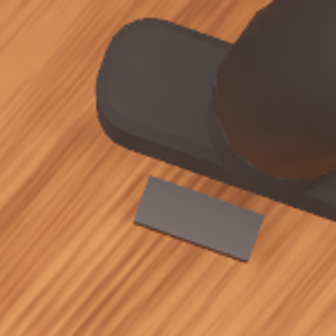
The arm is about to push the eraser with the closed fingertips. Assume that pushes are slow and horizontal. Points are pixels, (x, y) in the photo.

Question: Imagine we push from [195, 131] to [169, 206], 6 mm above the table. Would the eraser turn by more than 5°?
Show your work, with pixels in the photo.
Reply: In the photo, it goes mostly down.
The center of mass is at [198, 219].
The push's line passes left of the center of mass.
Pushing down, left of the center of mass, turns it counterclockwise.
Answer: Yes
